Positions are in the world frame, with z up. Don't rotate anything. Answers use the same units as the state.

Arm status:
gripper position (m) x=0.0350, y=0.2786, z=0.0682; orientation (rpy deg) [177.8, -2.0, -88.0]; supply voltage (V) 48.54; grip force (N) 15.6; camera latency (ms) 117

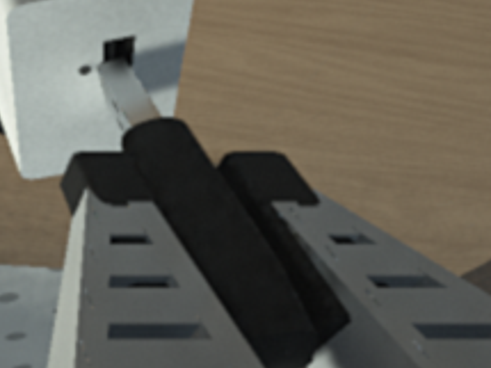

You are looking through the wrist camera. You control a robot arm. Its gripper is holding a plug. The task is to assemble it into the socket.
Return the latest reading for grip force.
15.6 N

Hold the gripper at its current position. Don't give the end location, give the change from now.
x=0.0000, y=0.0000, z=0.0000
